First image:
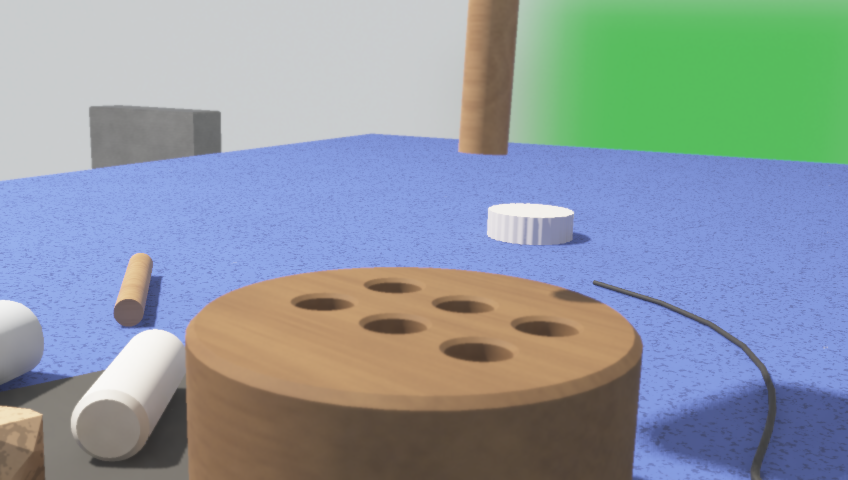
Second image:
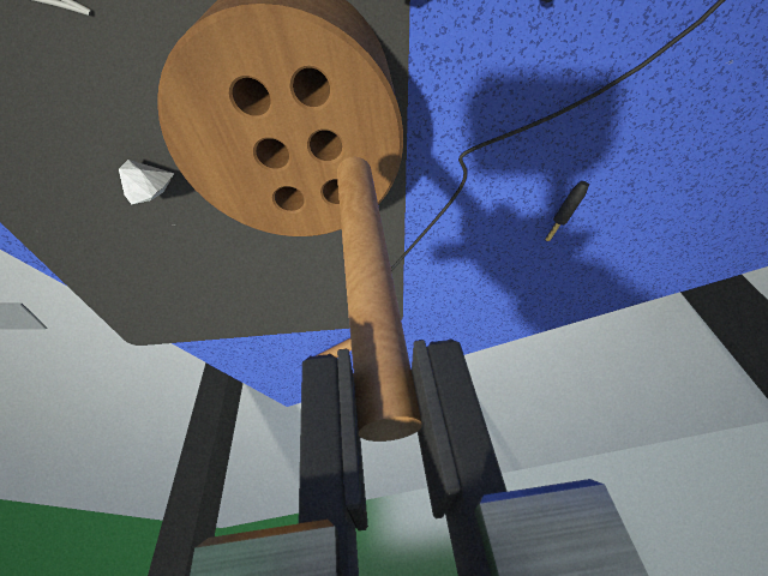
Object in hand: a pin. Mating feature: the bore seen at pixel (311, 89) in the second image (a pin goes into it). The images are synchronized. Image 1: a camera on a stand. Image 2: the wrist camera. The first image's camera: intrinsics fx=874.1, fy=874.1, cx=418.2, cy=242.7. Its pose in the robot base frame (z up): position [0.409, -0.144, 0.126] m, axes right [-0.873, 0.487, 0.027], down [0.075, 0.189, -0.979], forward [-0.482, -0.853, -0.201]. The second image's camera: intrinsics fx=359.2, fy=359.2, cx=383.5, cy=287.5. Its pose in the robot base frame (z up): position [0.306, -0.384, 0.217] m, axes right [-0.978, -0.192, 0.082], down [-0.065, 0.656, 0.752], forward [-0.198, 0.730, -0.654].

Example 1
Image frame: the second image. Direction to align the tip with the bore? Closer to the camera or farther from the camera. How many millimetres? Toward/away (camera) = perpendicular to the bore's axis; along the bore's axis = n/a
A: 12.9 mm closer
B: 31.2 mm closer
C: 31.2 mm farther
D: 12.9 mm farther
A

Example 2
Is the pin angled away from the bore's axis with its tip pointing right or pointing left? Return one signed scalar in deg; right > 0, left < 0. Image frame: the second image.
-3

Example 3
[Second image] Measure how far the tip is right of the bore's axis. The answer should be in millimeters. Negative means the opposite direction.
15.8

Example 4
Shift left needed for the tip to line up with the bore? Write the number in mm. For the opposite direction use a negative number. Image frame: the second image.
15.8
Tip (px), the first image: (482, 153)
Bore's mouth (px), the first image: (394, 285)
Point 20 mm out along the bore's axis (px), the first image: (396, 205)
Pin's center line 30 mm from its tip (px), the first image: (492, 23)
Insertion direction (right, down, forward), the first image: [-0.03, 0.98, 0.20]
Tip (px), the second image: (354, 172)
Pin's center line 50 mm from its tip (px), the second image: (369, 279)
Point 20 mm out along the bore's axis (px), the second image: (308, 112)
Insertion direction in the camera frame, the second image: [-0.08, -0.75, 0.65]
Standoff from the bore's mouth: 33.5 mm
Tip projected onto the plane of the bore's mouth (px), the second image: (352, 127)
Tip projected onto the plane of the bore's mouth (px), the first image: (477, 289)
